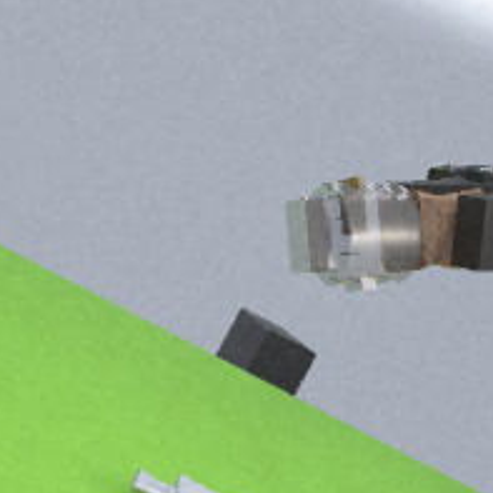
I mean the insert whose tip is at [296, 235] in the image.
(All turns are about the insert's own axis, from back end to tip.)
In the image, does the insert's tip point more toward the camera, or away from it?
toward
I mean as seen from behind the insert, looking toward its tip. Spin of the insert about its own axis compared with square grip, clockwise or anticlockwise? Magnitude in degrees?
15.2° clockwise
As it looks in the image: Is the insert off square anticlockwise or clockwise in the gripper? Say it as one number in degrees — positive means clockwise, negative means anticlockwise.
-15.2
